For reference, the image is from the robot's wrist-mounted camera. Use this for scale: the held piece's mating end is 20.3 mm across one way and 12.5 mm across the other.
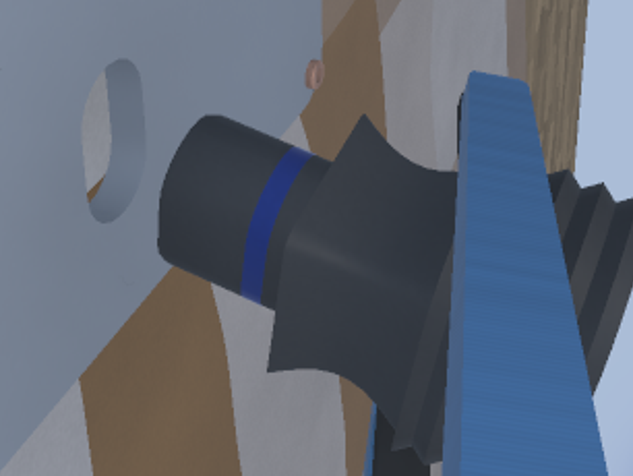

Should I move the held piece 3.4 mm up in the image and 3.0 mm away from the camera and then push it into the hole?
No. Swing the held piece's tail end 11 degrees up in the image and 8 degrees toward the camera, pivoting on its tip. Twist it 14 degrees clockwise, as seen from its tail end. Then make that move, and slide it straight in.
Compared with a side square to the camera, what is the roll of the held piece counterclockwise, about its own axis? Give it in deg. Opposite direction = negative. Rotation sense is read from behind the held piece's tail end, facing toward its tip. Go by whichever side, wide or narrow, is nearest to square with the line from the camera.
-35
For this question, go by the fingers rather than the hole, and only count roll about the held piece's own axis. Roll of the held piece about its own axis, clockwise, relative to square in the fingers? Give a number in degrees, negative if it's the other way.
-10
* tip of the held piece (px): (186, 185)
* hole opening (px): (115, 141)
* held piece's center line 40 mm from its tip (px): (512, 327)
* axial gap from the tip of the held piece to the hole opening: 11.9 mm
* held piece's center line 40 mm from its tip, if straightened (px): (526, 254)
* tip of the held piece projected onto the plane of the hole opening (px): (95, 167)
